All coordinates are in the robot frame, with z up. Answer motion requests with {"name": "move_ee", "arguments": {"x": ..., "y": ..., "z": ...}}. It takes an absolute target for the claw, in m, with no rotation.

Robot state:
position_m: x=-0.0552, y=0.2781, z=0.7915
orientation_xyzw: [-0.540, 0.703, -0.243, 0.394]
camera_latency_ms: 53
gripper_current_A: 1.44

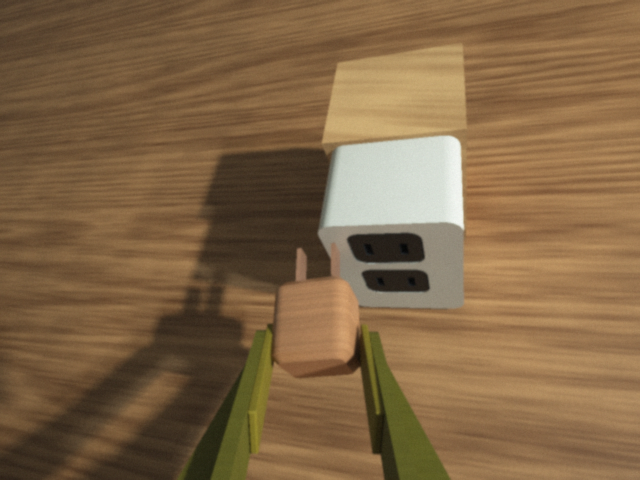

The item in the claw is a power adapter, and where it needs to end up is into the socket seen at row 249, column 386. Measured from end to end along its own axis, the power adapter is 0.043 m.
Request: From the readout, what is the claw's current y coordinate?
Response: 0.2781 m
